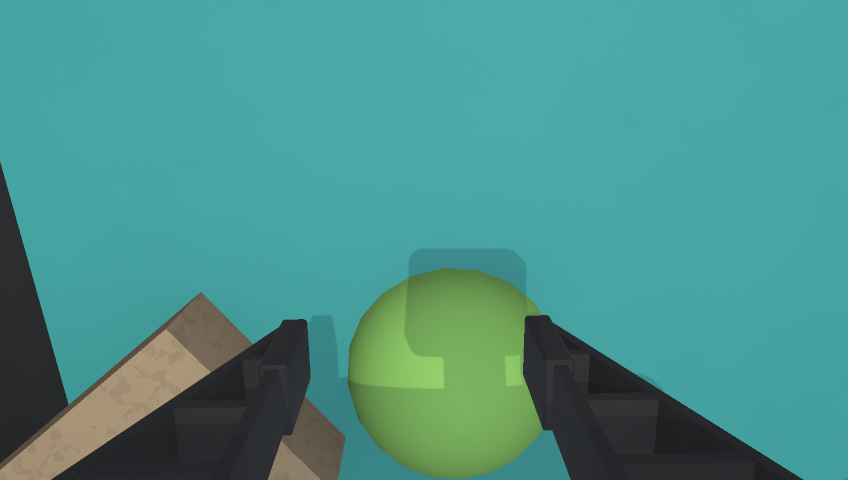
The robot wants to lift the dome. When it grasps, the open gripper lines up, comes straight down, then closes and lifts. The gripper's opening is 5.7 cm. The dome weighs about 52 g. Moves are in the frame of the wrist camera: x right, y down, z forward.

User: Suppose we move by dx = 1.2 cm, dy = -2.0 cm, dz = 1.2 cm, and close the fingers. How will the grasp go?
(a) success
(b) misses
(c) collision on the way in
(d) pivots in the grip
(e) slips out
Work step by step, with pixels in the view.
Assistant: Open fingertips: [359, 273] and [559, 269]
Their height above the table: 2.0 cm
Way in: clear.
Between the pads: nothing. They close 0.5 cm to the side of it.
Answer: b

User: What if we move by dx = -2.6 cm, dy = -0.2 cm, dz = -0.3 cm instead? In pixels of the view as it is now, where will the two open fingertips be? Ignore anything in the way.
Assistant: [206, 341] and [424, 338]
